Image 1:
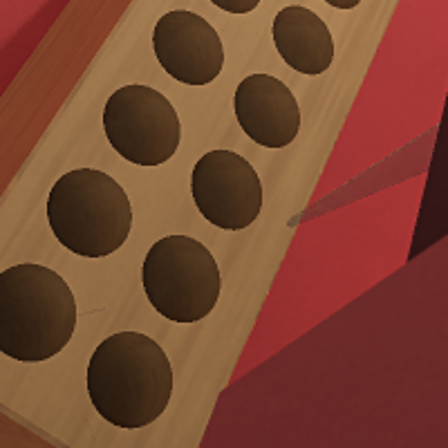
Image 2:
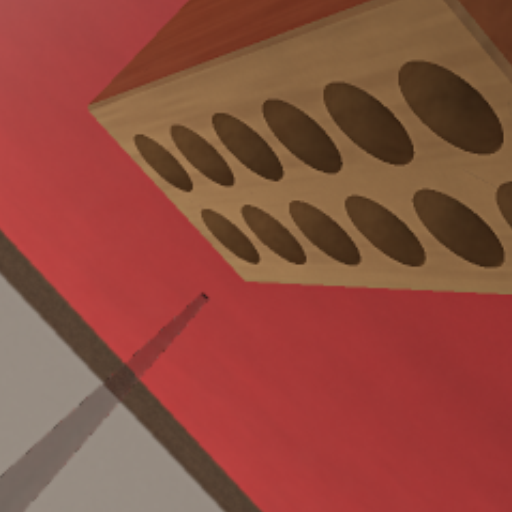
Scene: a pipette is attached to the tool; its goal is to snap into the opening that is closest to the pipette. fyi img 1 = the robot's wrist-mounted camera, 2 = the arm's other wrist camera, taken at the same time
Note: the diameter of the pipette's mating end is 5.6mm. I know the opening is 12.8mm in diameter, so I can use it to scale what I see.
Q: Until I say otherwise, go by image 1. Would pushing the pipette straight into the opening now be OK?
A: Yes. It's lined up and straight, so guide it straight in.
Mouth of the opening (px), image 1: [182, 278]
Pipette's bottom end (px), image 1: [290, 223]
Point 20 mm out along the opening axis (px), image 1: [265, 234]
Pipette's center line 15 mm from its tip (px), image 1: [361, 186]
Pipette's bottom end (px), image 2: [205, 296]
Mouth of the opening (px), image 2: [367, 124]
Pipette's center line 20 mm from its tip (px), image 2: [81, 423]
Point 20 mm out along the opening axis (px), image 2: [241, 253]
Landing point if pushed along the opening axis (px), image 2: [372, 125]
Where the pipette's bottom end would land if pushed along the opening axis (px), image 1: [178, 281]
